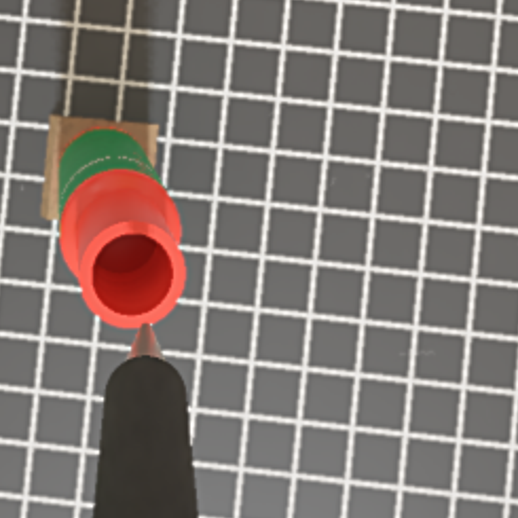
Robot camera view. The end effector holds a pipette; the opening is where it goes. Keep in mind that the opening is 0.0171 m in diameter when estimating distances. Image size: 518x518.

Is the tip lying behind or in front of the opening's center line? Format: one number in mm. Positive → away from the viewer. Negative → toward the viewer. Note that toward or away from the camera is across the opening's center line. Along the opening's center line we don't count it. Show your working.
Tip at (145, 327), opening at (132, 274)
Gap along the axis ≈ 7.6 mm
Pushed straight in, it lands at (141, 314)
Its miss has a component of 41.1 px away from the viewer
Scale that way ≈ 4.8 px/mm
Offset = 41.1 / 4.8 = 8.6 mm
Answer: +8.6
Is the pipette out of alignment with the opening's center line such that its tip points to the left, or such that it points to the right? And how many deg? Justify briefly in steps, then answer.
Tip at (145, 327)
50 mm back along its center line: (145, 457)
If it were straight, that would be at (179, 450)
The difference has a component of 35.0 px to the left
At about 6.89 px/mm, that's 35.0 / 6.89 = 5.1 mm
Its rear end leans asin(5.1 / 50) = 6° that way, so its tip points to the right
Answer: 6° right
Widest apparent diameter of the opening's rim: 83 px
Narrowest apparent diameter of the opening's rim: 80 px
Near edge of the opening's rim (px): (121, 235)
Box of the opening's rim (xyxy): [91, 233, 173, 315]
